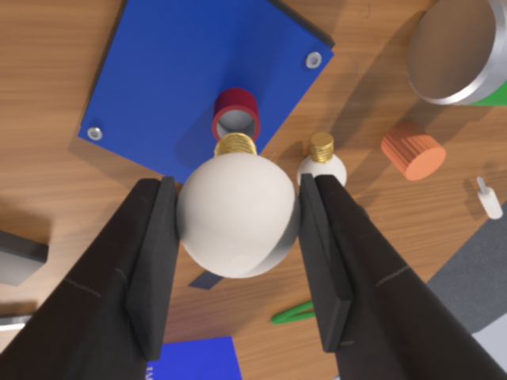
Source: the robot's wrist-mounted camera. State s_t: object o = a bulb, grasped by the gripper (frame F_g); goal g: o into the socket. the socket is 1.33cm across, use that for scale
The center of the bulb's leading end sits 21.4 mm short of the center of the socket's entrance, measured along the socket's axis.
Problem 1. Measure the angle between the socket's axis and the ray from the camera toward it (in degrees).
27 degrees
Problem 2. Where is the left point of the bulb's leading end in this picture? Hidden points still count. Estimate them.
x=215, y=150
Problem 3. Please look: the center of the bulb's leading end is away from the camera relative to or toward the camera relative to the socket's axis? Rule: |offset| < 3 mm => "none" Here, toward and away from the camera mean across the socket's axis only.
toward
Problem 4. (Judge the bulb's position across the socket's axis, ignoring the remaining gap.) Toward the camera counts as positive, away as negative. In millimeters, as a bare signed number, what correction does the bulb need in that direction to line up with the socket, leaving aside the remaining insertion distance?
-3.9
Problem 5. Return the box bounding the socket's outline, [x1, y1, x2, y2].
[217, 110, 255, 144]
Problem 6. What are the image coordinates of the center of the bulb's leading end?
x=235, y=150
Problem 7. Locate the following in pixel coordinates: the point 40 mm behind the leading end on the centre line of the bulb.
x=241, y=256
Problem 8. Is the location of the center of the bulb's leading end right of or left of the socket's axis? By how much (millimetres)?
left, 0.4 mm
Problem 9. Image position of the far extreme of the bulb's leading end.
x=235, y=166
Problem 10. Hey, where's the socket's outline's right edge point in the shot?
x=255, y=128
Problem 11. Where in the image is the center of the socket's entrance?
x=236, y=128
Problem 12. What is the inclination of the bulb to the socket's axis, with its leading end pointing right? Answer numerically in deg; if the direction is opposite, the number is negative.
-1
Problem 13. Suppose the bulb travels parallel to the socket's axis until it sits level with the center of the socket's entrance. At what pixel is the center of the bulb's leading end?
x=234, y=117
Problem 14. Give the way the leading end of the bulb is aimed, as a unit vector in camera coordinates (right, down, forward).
[-0.07, -0.61, 0.79]
